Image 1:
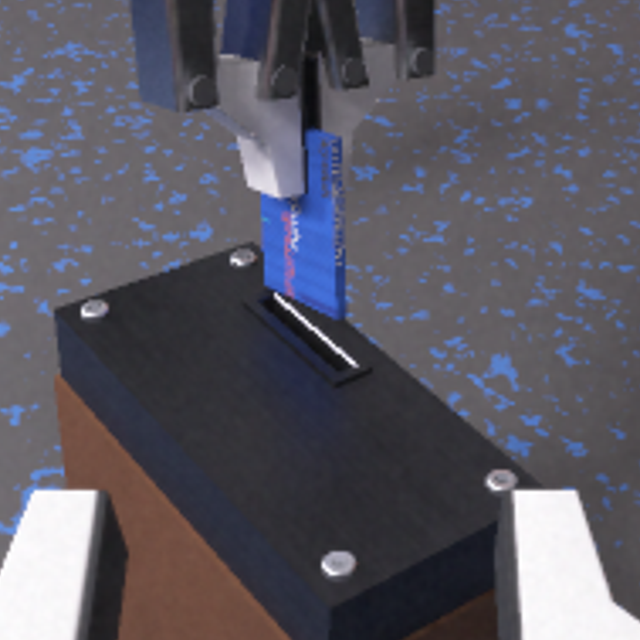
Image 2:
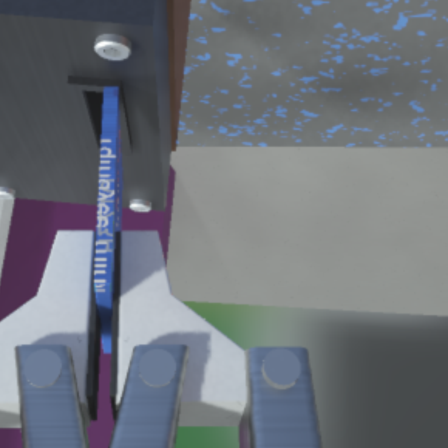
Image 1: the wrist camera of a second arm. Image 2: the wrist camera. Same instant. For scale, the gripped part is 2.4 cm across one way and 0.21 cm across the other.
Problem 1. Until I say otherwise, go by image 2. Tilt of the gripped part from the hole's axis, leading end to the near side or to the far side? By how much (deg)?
far side, 15°

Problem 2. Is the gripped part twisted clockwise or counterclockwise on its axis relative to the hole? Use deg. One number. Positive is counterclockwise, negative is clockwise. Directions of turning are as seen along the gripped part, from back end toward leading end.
-1

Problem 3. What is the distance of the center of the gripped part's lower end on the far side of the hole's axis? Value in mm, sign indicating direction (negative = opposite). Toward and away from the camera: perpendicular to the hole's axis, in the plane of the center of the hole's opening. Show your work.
Image 2: leading end at [114, 133], hole at [103, 123]
Image 1: leading end at [304, 301], hole at [305, 331]
Let g be the gap along the axis, d the offset away from image 2's camera, and s the offset to the right in image 2
s ≈ 2.0 mm
In image 2 it looks 1.4 mm out along the axis: 0.93 g + 0.37 d = 1.4
In image 1 it looks 5.5 mm out along the axis: 0.81 g - 0.53 d + 0.27 s = 5.5
Solving: g = 3.3 mm, d = -4.4 mm
=> -4.4
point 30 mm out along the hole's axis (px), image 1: [307, 185]
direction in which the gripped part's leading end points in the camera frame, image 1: [0.01, 0.94, 0.34]
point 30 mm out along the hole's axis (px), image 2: [78, 302]
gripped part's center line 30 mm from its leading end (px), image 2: [107, 308]
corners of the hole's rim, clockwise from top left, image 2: [84, 91], [106, 93], [118, 150], [100, 149]
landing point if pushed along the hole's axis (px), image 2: [116, 115]
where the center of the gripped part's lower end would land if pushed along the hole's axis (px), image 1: [304, 315]

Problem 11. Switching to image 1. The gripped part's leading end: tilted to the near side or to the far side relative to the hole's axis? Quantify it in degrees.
near side, 16°

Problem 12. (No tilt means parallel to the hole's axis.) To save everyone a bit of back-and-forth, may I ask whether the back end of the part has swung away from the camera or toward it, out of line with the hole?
Away
